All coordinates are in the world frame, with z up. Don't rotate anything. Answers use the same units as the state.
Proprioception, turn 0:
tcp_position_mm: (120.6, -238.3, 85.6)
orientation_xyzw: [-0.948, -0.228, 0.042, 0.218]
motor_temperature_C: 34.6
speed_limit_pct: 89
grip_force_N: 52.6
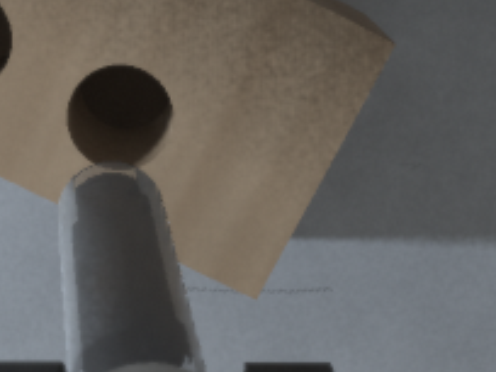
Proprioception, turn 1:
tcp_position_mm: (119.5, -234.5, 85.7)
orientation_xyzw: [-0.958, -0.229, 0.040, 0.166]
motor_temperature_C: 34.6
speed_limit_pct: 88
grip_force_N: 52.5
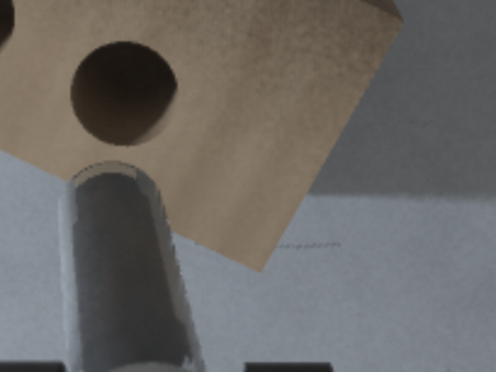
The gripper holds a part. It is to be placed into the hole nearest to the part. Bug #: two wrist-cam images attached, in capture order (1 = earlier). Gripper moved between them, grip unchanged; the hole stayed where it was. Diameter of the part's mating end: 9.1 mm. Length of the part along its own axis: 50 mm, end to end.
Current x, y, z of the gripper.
(119.5, -234.5, 85.7)
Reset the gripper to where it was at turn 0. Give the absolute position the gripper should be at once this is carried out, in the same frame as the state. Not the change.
(120.6, -238.3, 85.6)
